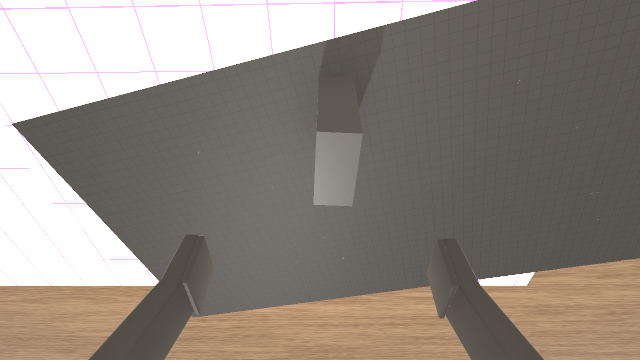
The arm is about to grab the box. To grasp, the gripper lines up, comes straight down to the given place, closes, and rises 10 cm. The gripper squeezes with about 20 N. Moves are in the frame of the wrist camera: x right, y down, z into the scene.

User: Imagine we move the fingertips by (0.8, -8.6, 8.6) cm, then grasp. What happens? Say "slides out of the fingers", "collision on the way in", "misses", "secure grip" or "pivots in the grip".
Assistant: misses

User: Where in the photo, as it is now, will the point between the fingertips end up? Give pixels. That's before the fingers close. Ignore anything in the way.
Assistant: (333, 90)

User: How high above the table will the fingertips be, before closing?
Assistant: 6.7 cm

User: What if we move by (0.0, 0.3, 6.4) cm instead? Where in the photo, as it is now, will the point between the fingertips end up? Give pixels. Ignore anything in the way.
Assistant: (320, 236)

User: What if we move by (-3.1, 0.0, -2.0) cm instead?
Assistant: (228, 267)

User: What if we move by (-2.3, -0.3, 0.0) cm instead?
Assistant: (261, 246)

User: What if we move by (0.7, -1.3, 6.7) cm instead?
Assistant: (332, 207)

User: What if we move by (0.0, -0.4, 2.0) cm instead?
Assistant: (320, 235)

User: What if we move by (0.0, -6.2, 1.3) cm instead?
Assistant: (320, 101)

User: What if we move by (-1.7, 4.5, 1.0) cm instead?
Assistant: (280, 357)
